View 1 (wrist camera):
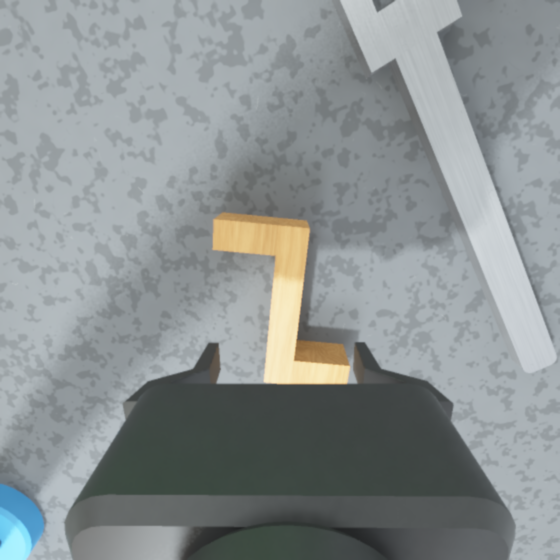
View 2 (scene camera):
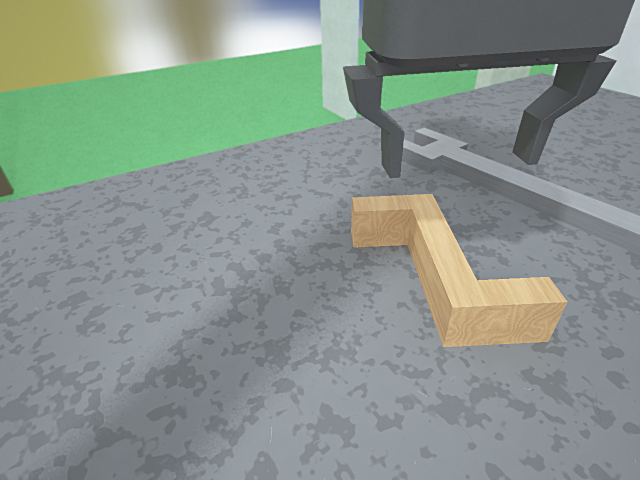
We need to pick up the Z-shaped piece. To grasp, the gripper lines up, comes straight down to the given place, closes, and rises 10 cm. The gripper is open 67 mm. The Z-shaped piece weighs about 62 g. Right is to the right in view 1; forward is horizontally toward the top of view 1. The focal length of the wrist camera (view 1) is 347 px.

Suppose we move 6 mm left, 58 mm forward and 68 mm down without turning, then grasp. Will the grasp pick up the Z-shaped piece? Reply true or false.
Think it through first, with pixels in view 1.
Open fingertips: (225, 219) and (330, 218)
Their height above the table: 13 mm
Way in: a finger hits the Z-shaped piece at (213, 237).
Answer: false

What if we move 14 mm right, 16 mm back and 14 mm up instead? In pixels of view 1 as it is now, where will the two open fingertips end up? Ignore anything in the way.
(246, 401) and (386, 401)

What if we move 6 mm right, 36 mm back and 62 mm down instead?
(246, 355) and (342, 355)
